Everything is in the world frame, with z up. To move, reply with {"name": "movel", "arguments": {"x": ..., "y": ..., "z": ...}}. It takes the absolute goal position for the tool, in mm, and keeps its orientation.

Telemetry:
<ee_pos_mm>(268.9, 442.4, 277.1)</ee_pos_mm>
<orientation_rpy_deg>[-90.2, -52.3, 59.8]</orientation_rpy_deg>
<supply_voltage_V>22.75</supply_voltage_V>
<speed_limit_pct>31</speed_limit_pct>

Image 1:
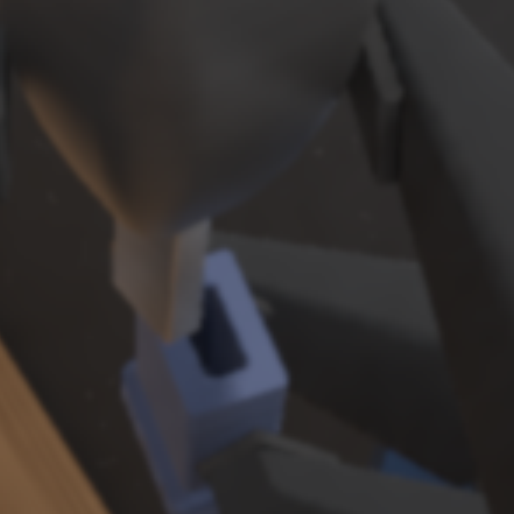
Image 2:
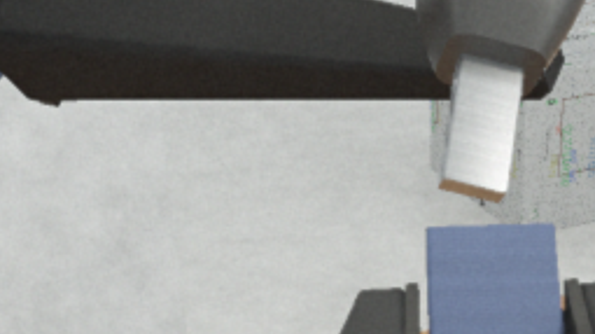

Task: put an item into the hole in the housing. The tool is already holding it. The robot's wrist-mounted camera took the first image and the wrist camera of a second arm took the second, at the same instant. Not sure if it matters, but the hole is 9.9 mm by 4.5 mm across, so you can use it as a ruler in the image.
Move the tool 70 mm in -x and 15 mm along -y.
{"name": "movel", "arguments": {"x": 198.9, "y": 427.4, "z": 277.1}}
